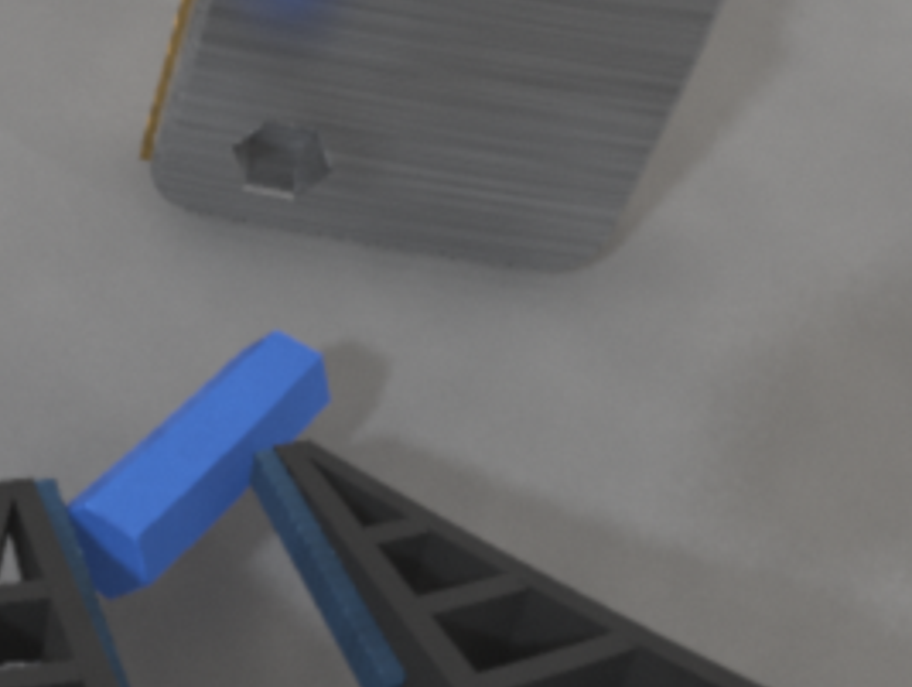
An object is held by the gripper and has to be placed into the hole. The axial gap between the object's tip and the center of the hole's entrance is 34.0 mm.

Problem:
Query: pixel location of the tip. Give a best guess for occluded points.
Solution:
[287, 373]
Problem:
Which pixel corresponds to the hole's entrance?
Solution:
[280, 161]
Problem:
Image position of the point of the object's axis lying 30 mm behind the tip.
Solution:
[127, 526]
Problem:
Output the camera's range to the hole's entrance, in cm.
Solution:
18.8 cm
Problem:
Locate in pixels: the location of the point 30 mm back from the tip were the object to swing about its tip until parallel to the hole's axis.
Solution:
[261, 604]
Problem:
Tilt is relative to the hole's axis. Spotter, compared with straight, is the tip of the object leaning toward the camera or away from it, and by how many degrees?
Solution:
Away from the camera, 14°
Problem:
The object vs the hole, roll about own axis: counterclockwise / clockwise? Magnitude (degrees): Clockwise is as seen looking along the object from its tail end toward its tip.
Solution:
counterclockwise, 2°
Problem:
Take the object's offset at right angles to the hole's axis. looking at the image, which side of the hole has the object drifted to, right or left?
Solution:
right
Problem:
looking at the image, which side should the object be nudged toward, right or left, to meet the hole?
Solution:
left
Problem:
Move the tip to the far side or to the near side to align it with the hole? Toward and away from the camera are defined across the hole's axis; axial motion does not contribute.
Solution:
near side
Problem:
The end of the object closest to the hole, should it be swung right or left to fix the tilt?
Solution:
It should be swung left.
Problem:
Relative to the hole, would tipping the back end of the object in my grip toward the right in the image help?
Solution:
Yes
